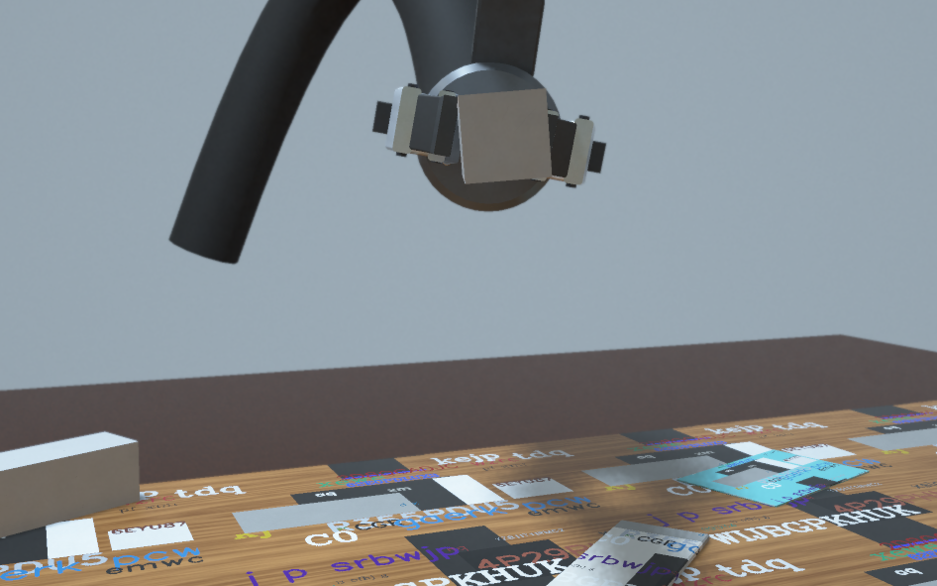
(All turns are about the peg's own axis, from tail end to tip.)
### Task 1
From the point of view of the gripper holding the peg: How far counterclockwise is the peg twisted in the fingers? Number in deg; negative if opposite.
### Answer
-15

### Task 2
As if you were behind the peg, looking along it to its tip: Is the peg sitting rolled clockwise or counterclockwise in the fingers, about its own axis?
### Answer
Clockwise
